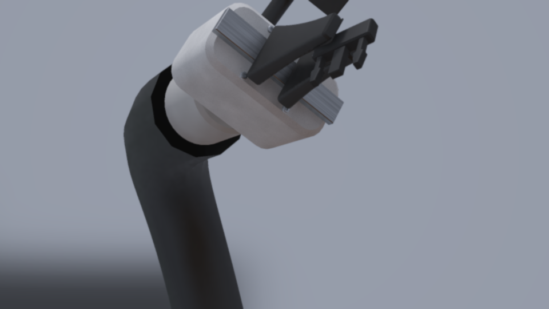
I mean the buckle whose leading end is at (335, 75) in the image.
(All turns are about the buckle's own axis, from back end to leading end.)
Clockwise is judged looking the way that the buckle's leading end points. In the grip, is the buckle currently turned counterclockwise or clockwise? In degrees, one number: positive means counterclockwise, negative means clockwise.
13

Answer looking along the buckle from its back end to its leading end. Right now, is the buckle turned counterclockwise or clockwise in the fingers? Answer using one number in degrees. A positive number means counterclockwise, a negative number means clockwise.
13

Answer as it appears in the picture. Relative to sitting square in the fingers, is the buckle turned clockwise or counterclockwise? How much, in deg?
clockwise, 13°

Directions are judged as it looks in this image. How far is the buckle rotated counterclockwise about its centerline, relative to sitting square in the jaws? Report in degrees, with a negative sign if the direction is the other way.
-13
